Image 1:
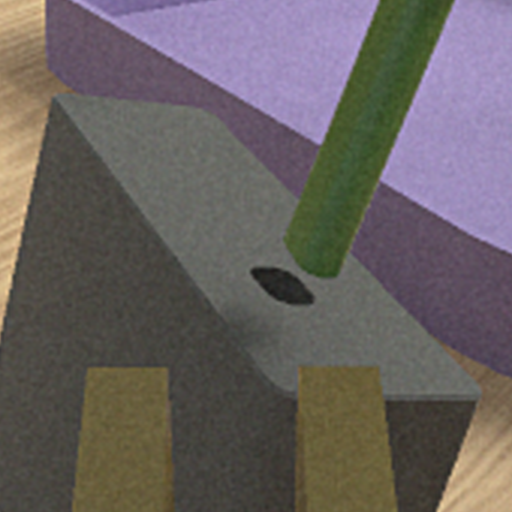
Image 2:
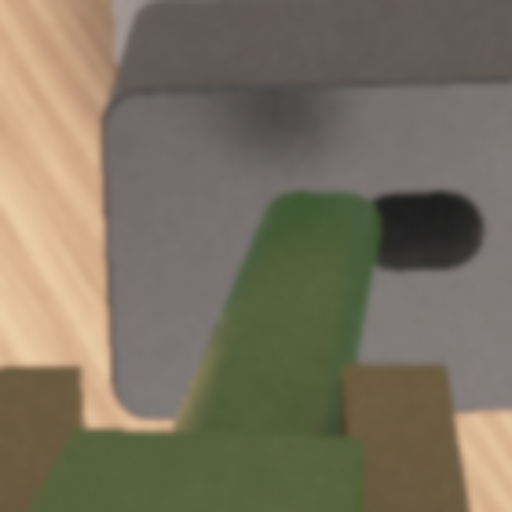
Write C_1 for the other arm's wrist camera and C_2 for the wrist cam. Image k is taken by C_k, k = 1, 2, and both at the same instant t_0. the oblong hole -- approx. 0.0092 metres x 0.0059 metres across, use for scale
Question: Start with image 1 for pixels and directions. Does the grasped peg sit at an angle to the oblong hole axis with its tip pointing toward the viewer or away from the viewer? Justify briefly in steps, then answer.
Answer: Tip at [311, 255]
20 mm back along its center line: [382, 82]
If it were straight, that would be at [366, 70]
The difference has a component of 5.3 px toward the viewer
At about 2.56 px/mm, that's 5.3 / 2.56 = 2.1 mm
Its rear end leans asin(2.1 / 20) = 6° that way, so its tip points away from the viewer
Answer: Away
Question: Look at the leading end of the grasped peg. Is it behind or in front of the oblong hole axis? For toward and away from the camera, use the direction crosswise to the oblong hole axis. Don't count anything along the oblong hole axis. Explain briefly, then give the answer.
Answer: Image 1: tip at [311, 255], oblong hole at [282, 285]
Image 2: tip at [320, 225], oblong hole at [420, 231]
Let g be the gap along the axis, d the offset away from image 1's camera, and s the offset to the right in image 1
s ≈ 2.0 mm
In image 1 it looks 3.7 mm out along the axis: 0.92 g + 0.39 d = 3.7
In image 2 it looks -3.2 mm out along the axis: 0.26 g + 0.81 d + 0.53 s = -3.2
Solving: g = 7.2 mm, d = -7.6 mm
Answer: In front
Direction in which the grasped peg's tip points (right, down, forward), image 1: [-0.31, 0.84, 0.45]
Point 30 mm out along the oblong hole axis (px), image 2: [480, 355]
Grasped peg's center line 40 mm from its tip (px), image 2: [257, 439]
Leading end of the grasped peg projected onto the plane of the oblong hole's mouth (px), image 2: [314, 202]
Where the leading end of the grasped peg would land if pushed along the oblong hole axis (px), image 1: [292, 318]
